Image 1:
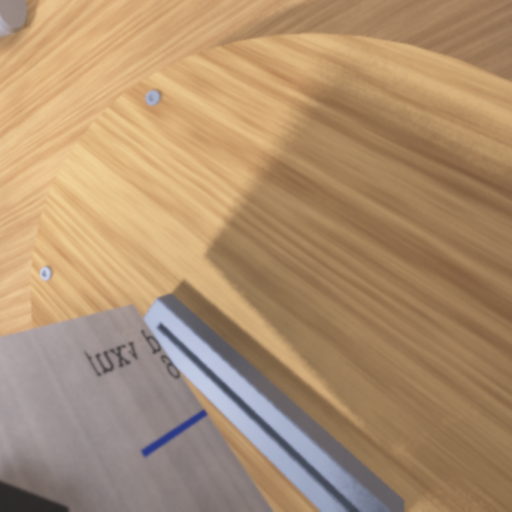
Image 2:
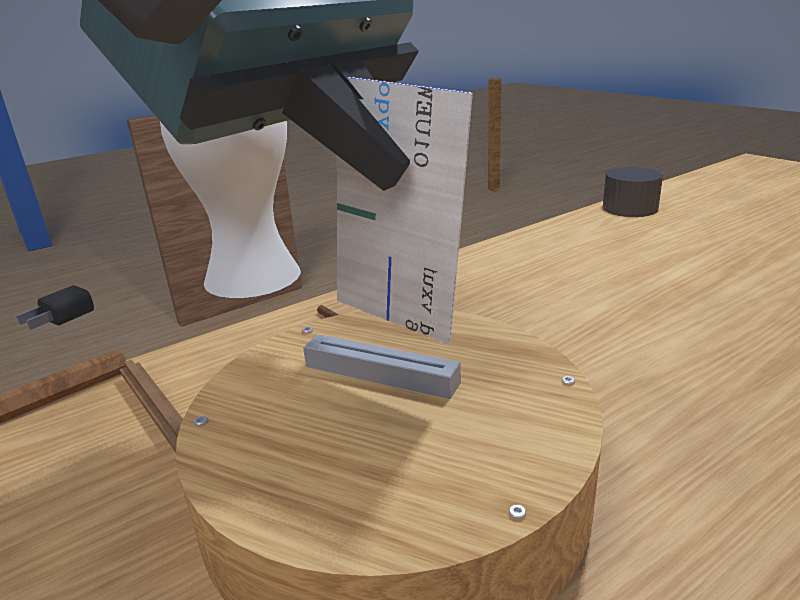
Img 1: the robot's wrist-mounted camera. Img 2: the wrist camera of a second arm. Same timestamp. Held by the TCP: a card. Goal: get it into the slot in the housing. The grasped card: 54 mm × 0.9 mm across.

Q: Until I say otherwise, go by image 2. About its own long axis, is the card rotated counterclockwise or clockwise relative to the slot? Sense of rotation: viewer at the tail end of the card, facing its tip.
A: clockwise
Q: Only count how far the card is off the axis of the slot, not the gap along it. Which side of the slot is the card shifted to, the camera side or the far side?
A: The camera side, 3 mm.
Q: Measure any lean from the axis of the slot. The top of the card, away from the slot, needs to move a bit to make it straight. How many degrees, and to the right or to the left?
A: 6° to the left
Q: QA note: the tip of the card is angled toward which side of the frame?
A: Left
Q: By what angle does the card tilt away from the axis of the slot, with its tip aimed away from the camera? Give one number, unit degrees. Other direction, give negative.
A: -1
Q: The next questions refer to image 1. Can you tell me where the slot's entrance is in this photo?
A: [246, 408]
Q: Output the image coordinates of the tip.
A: [202, 408]
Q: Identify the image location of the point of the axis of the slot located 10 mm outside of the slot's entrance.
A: [233, 422]
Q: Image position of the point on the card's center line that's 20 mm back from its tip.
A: [156, 438]
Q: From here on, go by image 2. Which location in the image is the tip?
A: [390, 321]
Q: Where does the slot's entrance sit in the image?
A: [379, 353]
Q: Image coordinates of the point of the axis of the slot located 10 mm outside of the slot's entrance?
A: [377, 331]
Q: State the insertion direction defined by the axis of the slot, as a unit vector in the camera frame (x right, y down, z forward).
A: [0.06, 0.89, 0.45]
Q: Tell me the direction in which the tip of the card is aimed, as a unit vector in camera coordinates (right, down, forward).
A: [-0.04, 0.90, 0.43]
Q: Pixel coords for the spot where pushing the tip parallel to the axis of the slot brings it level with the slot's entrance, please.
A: [393, 356]
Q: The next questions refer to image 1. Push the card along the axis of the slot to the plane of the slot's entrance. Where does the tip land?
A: [224, 388]
